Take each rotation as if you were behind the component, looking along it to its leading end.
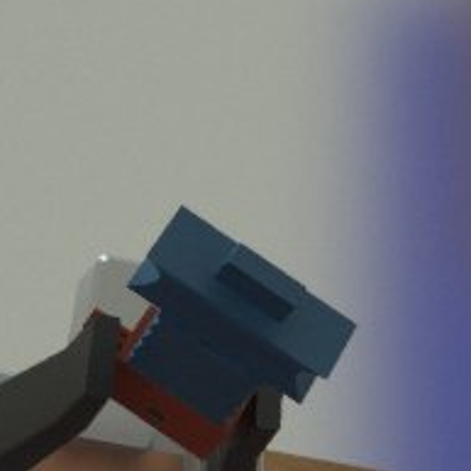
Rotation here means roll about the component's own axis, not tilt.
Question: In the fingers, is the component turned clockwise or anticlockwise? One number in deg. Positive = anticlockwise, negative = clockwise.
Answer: 25
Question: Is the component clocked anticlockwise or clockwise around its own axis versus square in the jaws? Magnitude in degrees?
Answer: anticlockwise, 25°
